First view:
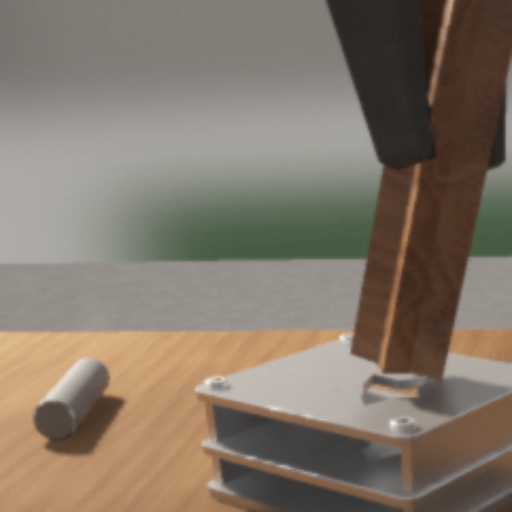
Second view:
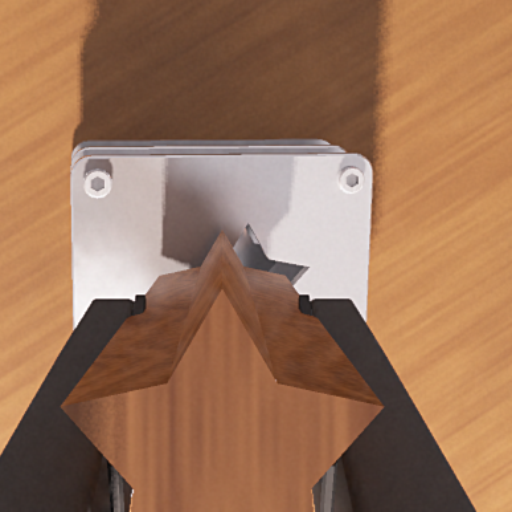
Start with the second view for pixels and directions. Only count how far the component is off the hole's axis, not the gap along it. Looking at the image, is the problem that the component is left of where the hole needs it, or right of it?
It's left of it.
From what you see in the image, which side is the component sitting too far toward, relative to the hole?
The left
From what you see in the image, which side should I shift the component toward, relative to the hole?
The right
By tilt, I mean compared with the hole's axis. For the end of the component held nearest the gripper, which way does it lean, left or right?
left
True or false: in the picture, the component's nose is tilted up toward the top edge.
False
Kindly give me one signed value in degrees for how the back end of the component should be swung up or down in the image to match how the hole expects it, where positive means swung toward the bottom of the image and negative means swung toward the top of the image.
+10°
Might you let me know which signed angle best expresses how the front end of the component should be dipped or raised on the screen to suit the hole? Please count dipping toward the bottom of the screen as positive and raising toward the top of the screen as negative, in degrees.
-10°
